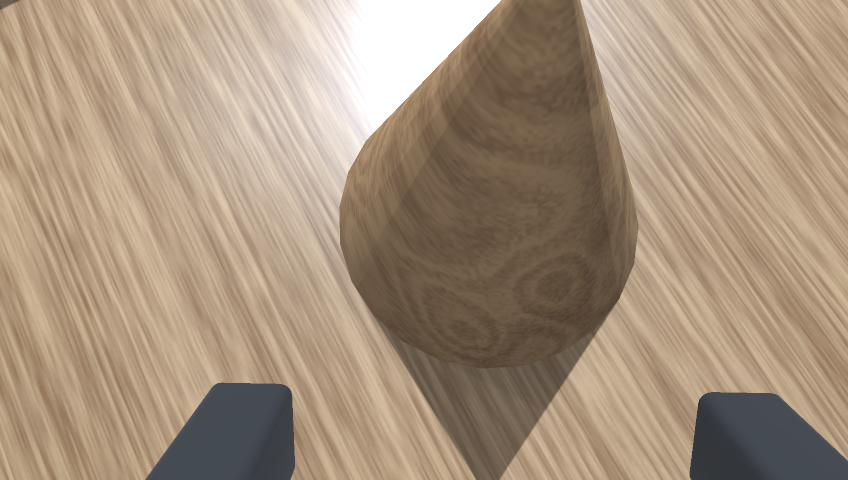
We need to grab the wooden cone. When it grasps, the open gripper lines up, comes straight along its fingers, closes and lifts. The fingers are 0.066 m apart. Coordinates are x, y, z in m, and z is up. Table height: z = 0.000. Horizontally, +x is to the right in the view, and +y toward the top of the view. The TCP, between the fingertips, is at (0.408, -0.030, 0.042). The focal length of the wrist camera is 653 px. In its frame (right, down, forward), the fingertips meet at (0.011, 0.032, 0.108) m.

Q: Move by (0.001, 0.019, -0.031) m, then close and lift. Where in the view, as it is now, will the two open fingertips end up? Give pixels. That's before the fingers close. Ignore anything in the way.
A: (330, 339) and (631, 345)

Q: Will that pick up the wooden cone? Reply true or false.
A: false

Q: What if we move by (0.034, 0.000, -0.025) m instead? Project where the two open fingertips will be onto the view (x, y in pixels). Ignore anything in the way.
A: (486, 428) and (815, 434)

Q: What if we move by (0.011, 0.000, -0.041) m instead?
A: (380, 428) and (671, 433)

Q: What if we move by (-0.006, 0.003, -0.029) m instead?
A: (293, 414) and (608, 420)
